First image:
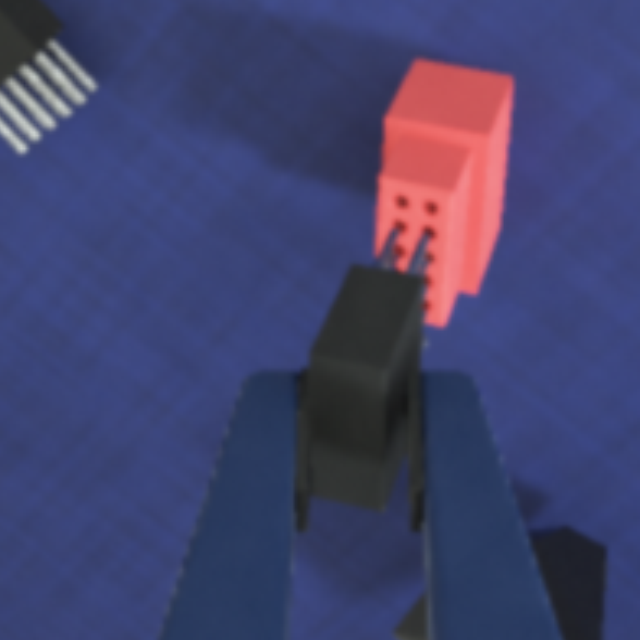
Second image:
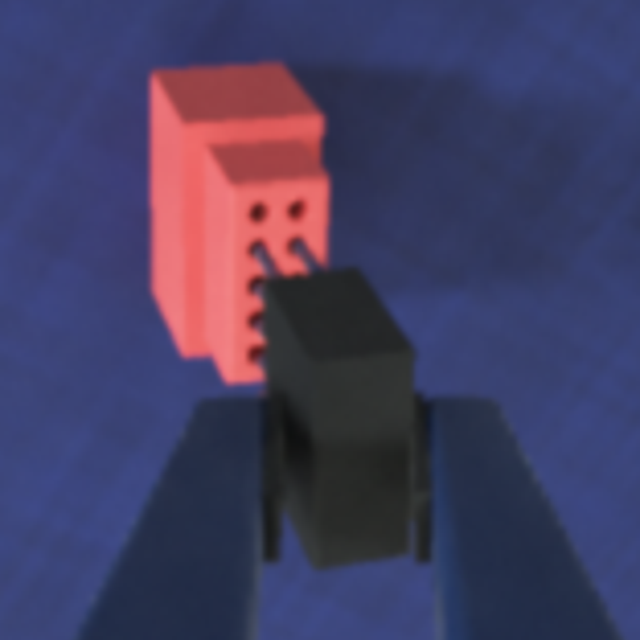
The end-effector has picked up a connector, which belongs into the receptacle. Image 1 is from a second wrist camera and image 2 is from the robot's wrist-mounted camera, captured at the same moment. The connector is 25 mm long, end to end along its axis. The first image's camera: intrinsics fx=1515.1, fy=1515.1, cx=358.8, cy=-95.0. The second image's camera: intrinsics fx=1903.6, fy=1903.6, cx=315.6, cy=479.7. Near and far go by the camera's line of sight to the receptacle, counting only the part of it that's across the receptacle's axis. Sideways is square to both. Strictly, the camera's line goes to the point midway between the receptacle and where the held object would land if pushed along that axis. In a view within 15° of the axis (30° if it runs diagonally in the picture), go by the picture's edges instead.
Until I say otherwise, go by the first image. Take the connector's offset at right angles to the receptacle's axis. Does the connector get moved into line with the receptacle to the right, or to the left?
left
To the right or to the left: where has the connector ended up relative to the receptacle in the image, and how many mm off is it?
To the right, 1 mm
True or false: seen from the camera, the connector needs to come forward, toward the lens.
False
